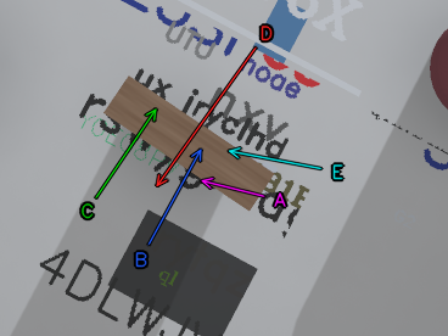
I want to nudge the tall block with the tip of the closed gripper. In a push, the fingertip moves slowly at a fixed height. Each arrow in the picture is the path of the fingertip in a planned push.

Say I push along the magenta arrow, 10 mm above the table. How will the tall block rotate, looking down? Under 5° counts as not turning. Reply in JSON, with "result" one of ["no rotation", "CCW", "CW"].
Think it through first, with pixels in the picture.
The push goes from (264, 196) to (202, 180).
In the picture, it goes mostly left.
The center of mass is at (183, 143).
The push's line passes below the center of mass.
Pushing left, below the center of mass, turns it clockwise.
Answer: {"result": "CW"}
